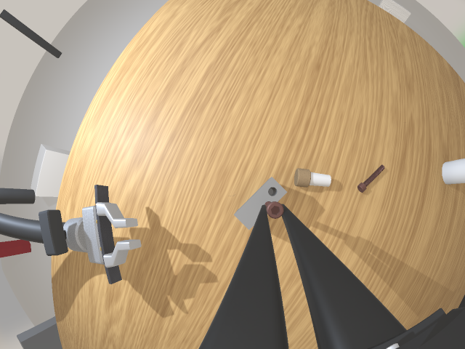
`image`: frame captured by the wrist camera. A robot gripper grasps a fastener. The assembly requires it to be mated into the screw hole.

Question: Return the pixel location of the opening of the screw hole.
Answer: (272, 191)
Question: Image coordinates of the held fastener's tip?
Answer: (268, 205)
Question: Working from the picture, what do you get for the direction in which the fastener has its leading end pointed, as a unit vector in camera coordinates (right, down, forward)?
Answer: [0.10, 0.10, 0.99]
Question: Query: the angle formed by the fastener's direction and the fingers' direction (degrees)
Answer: 20.0
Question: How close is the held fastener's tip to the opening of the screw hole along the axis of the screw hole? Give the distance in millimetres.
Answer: Hard to tell from nearly end-on: roughly 0 to 17 mm. A side view would help.
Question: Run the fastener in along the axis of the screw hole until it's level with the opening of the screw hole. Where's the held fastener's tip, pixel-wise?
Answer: (268, 205)
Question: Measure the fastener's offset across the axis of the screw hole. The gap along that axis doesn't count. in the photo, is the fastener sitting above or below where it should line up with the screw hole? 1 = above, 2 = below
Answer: 2
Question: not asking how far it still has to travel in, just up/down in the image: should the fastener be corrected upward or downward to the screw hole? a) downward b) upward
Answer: b
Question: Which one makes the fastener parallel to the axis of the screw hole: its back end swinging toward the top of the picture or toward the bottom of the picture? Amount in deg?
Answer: 0.0°
